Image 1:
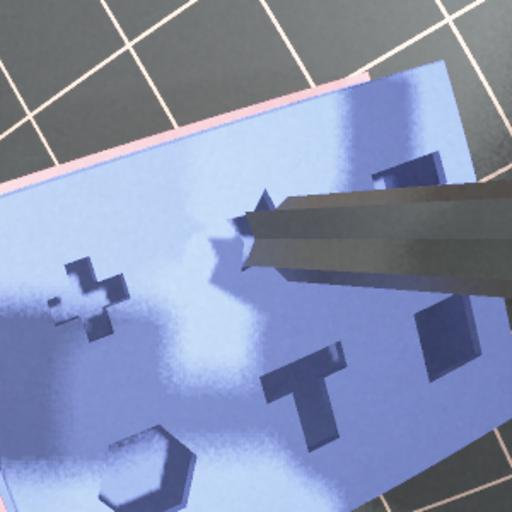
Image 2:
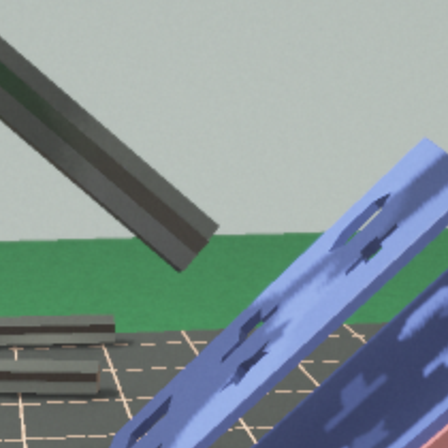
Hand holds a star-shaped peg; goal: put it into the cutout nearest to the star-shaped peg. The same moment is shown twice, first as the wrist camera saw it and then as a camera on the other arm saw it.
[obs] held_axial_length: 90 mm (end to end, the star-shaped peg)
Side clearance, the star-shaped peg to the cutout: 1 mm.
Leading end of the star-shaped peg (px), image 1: [275, 238]
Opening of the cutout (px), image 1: [265, 234]
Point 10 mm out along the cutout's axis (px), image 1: [288, 234]
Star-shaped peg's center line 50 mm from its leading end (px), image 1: [478, 238]
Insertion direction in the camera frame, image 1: [-0.32, -0.01, 0.95]
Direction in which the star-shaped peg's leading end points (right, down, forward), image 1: [-0.39, 0.00, 0.92]
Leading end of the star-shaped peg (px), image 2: [198, 251]
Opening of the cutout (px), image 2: [246, 367]
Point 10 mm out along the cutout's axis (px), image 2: [218, 339]
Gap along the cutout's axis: 29 mm
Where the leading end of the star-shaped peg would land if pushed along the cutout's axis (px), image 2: [283, 335]
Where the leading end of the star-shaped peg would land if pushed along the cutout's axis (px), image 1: [210, 237]
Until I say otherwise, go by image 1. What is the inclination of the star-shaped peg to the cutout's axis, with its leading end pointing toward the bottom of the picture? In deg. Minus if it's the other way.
1
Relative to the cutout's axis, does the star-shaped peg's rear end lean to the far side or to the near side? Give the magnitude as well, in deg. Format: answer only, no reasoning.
Far side, 4°
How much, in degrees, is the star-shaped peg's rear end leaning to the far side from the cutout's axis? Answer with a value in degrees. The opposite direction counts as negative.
4
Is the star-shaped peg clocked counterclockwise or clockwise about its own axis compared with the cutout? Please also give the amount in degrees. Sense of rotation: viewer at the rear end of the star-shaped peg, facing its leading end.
Clockwise, 18°
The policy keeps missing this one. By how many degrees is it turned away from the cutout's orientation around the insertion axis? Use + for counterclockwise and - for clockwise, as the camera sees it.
-18°
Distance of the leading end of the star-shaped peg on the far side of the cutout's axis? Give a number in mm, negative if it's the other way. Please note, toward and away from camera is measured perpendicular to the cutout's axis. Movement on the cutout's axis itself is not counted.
-13
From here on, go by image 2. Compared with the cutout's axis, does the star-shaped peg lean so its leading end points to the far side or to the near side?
Near side
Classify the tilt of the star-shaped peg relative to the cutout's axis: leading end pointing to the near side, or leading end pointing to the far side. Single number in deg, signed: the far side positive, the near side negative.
-2
